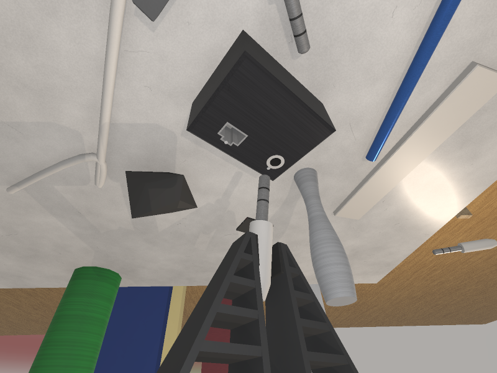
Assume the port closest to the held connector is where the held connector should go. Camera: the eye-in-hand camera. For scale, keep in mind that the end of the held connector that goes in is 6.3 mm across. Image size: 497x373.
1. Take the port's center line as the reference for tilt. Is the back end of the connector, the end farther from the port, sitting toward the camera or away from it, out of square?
Away from it
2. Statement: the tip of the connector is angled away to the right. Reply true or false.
true
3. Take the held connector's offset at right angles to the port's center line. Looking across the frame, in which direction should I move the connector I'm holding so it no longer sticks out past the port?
To the right.
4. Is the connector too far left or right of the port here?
left
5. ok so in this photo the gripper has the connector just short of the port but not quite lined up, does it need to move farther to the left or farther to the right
farther to the right
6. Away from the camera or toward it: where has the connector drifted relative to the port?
Toward it
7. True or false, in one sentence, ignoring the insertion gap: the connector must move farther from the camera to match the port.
True, it must move farther from the camera.
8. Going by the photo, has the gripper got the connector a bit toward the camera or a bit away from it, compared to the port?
A bit toward the camera, 2 mm.
